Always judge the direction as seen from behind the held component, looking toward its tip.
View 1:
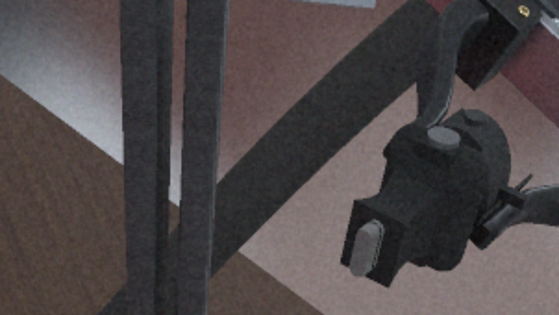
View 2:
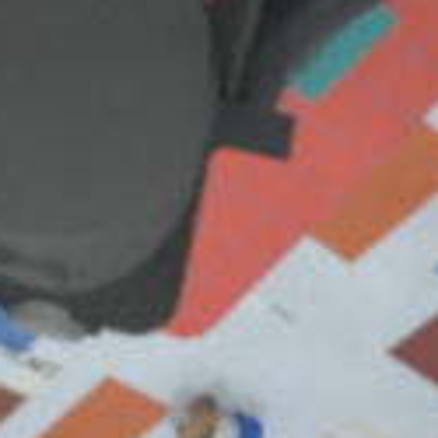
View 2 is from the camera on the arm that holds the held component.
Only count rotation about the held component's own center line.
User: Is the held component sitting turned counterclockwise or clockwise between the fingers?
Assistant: clockwise
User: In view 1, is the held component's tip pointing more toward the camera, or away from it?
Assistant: toward
